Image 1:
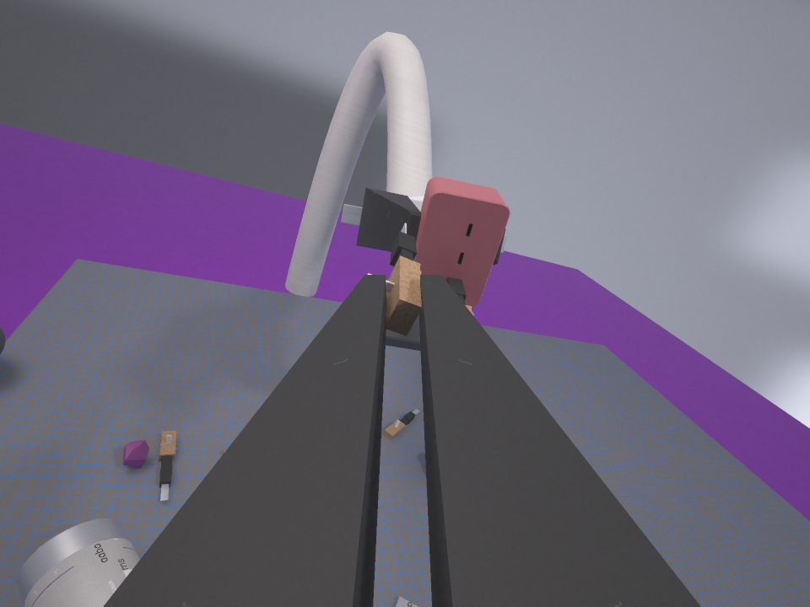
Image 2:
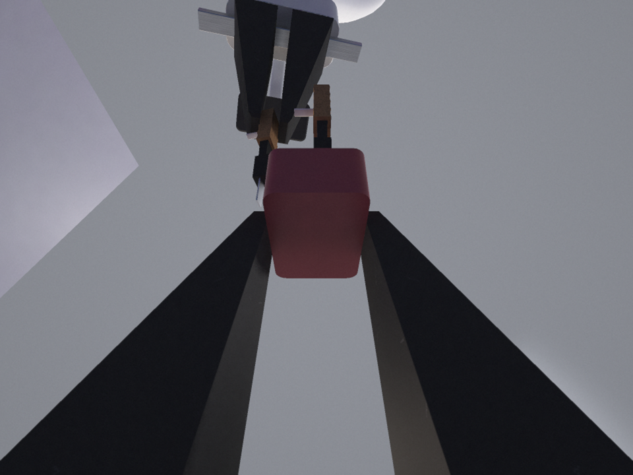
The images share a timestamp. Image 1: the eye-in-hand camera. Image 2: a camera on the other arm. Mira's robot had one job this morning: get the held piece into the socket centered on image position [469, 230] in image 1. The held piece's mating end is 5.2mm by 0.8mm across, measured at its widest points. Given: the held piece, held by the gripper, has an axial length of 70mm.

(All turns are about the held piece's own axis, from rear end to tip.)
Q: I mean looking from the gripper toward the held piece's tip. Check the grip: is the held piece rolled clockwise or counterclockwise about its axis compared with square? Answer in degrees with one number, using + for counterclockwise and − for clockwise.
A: -24

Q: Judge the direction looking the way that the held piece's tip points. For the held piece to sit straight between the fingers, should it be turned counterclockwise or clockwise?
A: counterclockwise
